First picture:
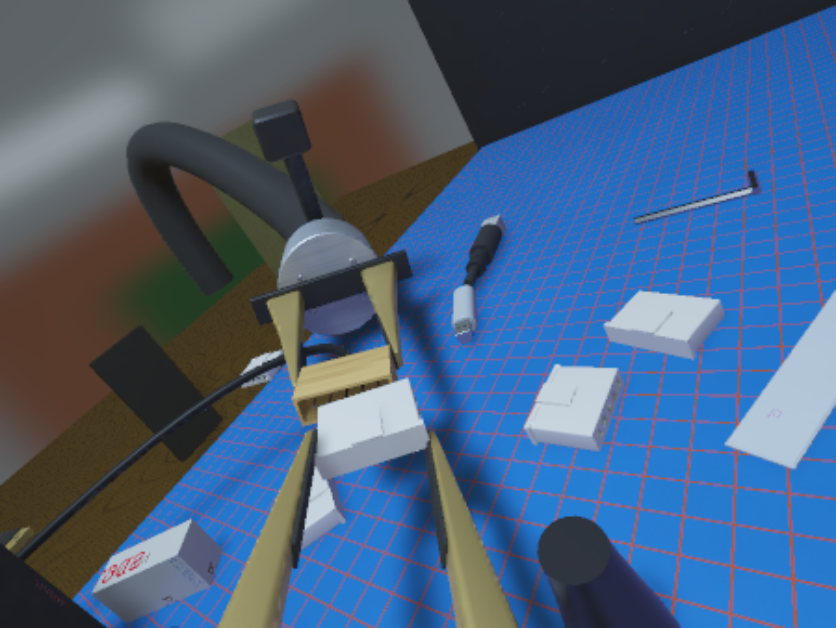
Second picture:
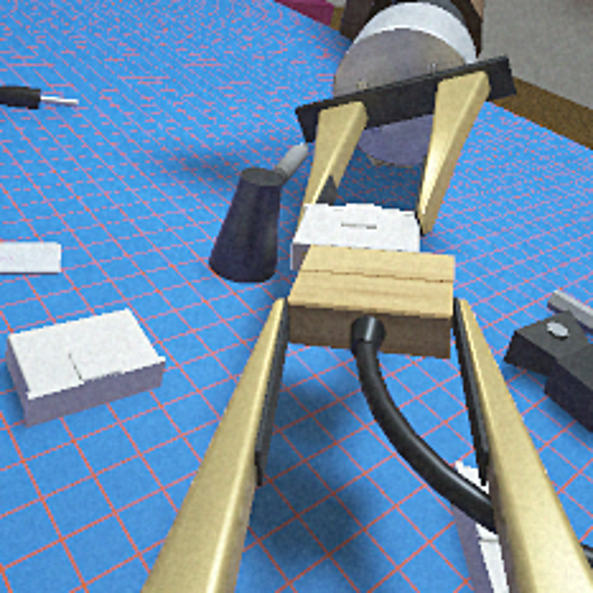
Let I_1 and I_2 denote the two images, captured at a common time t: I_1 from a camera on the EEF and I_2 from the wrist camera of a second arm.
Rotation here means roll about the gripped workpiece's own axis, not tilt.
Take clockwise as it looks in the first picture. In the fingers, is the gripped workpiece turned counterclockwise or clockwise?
Counterclockwise
